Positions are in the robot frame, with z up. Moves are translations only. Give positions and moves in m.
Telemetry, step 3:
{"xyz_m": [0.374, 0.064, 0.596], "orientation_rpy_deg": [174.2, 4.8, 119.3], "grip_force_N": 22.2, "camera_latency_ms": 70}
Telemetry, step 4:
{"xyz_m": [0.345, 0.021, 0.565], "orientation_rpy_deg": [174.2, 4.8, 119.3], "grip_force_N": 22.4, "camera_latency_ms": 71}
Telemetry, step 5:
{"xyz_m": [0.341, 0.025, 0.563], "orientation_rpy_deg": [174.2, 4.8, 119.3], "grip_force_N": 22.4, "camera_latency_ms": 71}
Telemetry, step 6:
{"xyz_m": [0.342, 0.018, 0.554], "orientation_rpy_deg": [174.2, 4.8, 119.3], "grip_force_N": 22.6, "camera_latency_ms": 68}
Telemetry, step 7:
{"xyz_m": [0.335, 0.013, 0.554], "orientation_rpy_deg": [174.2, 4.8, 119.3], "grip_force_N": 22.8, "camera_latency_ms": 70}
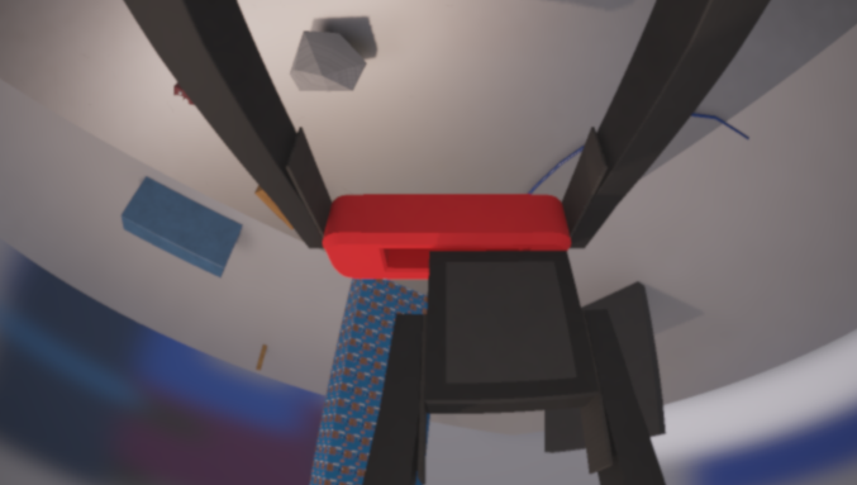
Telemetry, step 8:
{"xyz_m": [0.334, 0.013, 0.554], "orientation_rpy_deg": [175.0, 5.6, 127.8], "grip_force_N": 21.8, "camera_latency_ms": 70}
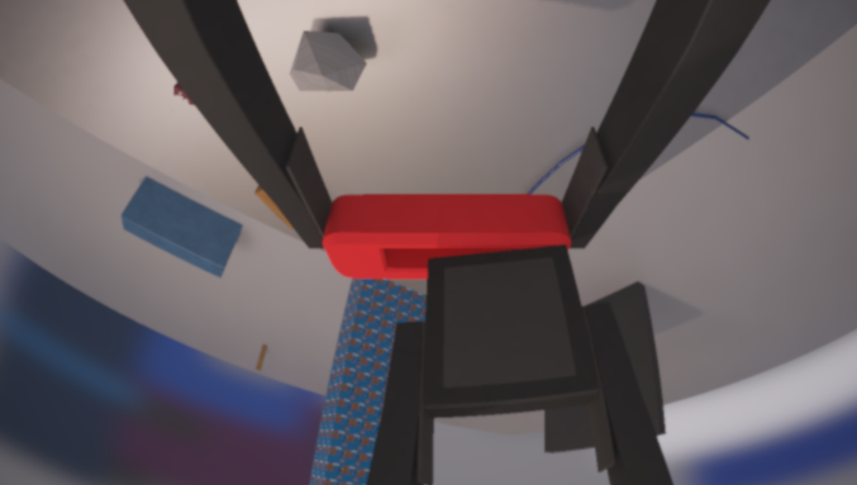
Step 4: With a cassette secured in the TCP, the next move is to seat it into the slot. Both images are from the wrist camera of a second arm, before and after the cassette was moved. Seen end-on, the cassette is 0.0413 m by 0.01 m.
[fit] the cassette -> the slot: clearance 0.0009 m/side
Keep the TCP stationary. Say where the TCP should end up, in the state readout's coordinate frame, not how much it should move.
[0.334, 0.013, 0.554]
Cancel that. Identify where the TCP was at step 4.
[0.345, 0.021, 0.565]
